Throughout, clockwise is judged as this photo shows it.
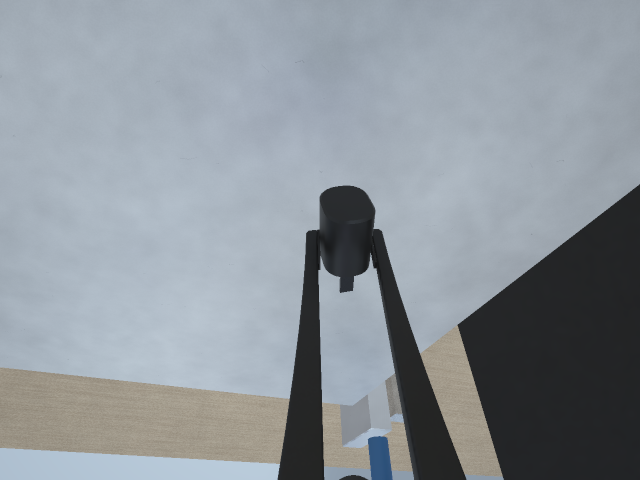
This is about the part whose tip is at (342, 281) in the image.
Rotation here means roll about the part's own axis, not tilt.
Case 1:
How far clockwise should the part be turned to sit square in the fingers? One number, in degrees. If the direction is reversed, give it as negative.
+11
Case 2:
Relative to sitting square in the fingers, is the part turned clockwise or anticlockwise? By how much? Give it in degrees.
anticlockwise, 11 degrees
